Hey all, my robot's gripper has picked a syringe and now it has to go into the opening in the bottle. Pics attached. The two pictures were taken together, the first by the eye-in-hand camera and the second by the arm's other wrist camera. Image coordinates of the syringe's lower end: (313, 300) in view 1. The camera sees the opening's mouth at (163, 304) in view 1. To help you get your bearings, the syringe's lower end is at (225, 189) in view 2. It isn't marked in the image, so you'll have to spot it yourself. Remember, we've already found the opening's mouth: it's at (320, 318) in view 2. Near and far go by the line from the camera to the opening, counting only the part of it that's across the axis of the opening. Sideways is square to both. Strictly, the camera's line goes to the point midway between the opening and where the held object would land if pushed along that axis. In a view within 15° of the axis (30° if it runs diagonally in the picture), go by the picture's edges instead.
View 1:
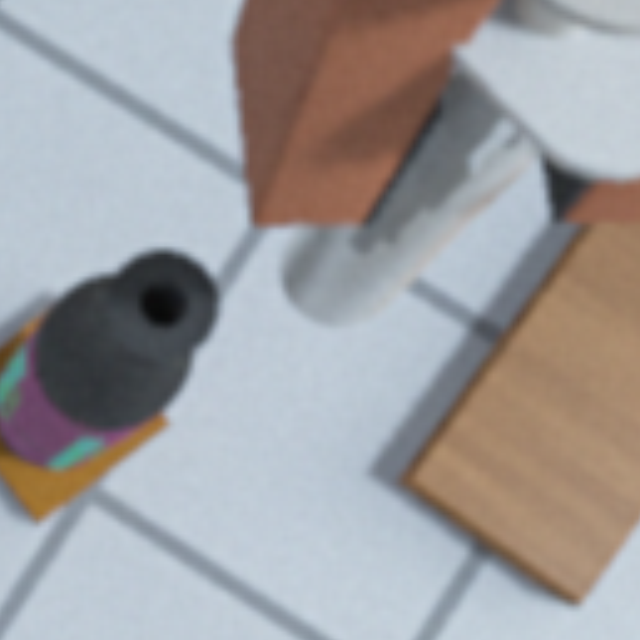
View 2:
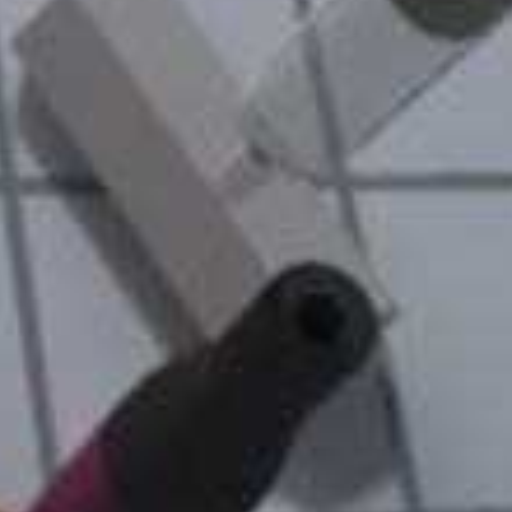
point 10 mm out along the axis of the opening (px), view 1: (181, 287)
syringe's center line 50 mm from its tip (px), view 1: (417, 173)
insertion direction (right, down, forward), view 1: [0.02, 0.13, 0.99]
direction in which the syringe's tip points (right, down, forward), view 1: [0.10, 0.15, 0.98]
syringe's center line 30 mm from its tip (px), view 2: (374, 45)
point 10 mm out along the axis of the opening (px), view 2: (365, 271)
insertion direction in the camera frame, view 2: [-0.23, 0.48, 0.85]
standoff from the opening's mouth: 2.3 mm
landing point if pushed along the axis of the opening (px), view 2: (216, 200)
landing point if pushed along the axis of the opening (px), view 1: (308, 304)

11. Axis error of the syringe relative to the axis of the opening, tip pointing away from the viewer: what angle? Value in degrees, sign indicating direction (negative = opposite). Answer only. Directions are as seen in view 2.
2.2

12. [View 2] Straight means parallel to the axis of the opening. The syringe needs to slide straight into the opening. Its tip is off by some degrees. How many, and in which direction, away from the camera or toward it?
2.2 degrees, away from the camera.

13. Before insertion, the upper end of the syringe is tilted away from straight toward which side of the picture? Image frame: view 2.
Right

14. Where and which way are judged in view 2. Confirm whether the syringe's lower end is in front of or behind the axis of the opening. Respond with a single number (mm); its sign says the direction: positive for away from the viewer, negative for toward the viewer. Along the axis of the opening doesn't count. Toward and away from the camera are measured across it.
2.1

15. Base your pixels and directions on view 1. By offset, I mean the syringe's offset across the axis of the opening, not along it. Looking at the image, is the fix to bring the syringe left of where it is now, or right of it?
The fix is to bring it left.

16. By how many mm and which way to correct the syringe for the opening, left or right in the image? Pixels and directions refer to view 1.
13.4 mm left

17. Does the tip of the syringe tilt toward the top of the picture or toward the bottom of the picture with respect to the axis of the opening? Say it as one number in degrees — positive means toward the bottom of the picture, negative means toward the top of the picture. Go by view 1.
1.5

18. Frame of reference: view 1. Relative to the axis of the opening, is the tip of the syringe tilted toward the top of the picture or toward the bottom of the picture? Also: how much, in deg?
down, 1.5 degrees
